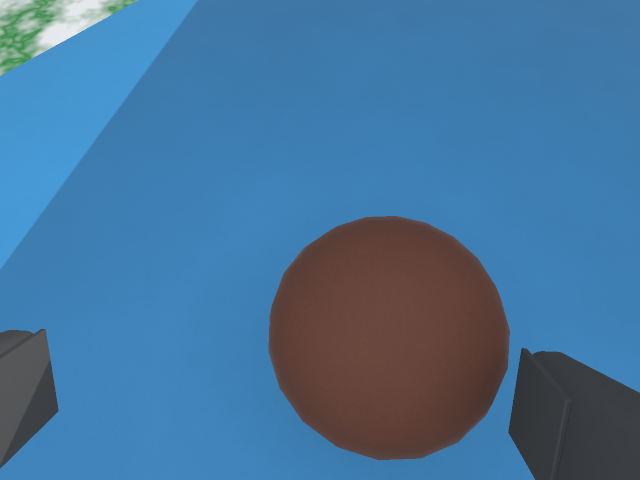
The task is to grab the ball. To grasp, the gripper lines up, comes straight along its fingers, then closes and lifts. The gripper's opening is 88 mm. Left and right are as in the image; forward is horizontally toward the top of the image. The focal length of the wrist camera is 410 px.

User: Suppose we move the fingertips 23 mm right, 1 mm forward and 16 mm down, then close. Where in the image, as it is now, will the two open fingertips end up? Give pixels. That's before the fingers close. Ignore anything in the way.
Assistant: (195, 382) and (589, 400)

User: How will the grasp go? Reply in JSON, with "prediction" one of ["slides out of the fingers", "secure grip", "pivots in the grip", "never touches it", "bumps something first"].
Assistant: {"prediction": "secure grip"}
